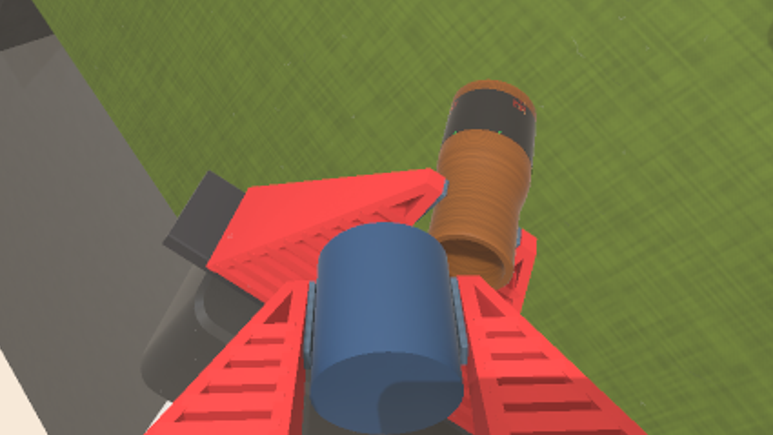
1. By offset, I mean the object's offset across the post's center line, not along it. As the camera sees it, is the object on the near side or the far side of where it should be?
the near side
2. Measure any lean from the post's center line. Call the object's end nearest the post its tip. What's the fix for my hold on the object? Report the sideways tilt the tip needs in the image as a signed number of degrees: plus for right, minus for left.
16.4°
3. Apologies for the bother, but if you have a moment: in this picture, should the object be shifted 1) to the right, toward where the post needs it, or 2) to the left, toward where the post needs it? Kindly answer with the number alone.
1
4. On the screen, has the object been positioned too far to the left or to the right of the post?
It has been positioned too far to the left.
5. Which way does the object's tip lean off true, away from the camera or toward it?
Away
